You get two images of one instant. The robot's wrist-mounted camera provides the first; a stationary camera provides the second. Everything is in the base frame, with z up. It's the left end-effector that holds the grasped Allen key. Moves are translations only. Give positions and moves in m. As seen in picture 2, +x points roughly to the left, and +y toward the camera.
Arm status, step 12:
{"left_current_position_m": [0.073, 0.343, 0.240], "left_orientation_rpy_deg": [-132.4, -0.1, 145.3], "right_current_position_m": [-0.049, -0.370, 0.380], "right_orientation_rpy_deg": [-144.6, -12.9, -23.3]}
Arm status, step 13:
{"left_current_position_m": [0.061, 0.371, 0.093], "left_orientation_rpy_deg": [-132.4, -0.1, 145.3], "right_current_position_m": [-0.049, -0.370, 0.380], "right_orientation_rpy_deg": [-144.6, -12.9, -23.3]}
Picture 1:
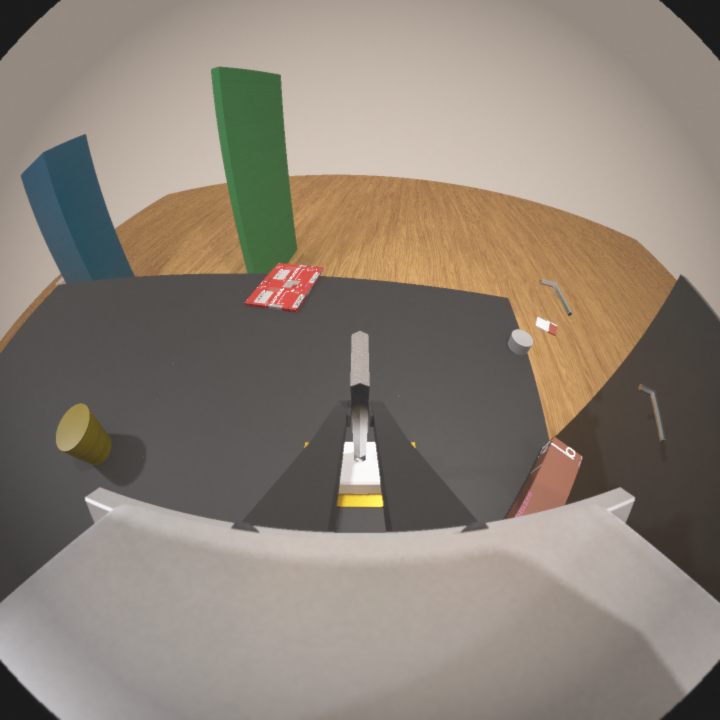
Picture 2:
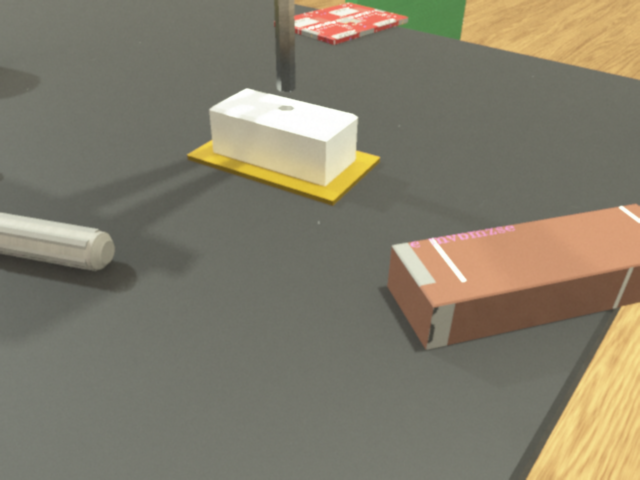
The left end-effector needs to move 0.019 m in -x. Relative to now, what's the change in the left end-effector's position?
[-0.019, 0.000, 0.000]

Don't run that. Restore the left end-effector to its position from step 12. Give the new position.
[0.073, 0.343, 0.240]
